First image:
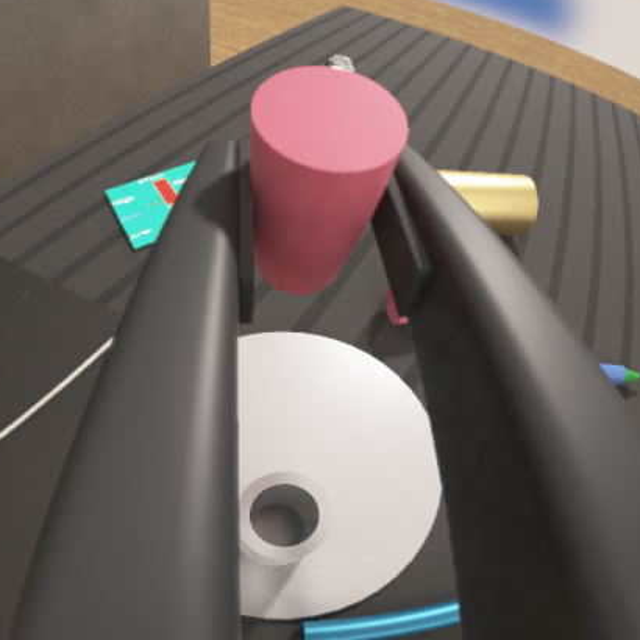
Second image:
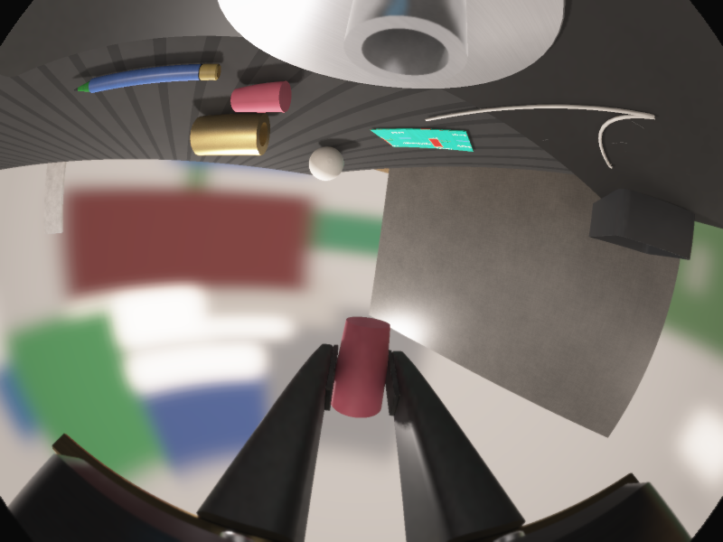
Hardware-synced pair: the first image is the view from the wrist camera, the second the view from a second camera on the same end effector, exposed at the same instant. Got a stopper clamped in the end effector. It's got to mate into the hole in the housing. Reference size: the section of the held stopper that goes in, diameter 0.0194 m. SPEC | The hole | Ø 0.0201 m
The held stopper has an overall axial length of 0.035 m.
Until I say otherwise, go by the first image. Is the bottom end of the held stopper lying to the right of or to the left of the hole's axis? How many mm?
13.3 mm left
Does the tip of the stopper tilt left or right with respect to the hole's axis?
left
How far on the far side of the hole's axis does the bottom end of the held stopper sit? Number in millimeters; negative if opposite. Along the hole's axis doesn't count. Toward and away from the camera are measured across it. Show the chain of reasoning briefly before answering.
The first image: tip at x=298, y=255, hole at x=284, y=515
The second image: tip at x=368, y=322, hole at x=405, y=54
Let g be the gap along the axis, d the offset away from the first image's camera, and s the offset to the right in the first image
s ≈ -13.3 mm
In the first image it looks 40.9 mm out along the axis: 0.18 g + 0.95 d + 0.25 s = 40.9
In the second image it looks 83.1 mm out along the axis: 0.82 g + 0.53 d - 0.23 s = 83.1
Solving: g = 76.9 mm, d = 32.0 mm
So: 32.0
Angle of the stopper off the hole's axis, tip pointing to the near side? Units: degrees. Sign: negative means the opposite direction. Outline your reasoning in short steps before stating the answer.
If it were straight, the stopper would be seen about 42° from end-on
It's seen about 32° from end-on
Its rear end leans 42 - 32 = 10° to the near side, so its tip points to the far side
So: -10
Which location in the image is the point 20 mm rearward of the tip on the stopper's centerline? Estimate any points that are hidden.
x=314, y=186
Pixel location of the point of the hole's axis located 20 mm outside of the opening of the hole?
x=292, y=503
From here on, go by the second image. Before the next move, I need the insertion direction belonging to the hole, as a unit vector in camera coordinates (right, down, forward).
[0.13, -0.97, -0.21]
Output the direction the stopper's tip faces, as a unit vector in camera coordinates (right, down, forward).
[0.13, -0.99, -0.04]
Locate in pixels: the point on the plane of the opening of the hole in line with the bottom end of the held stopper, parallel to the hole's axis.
x=397, y=108
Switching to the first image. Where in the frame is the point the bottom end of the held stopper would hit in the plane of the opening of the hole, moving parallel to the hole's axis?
x=271, y=412
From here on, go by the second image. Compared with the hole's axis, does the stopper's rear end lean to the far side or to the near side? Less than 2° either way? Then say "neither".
near side
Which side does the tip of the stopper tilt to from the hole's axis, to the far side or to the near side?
far side
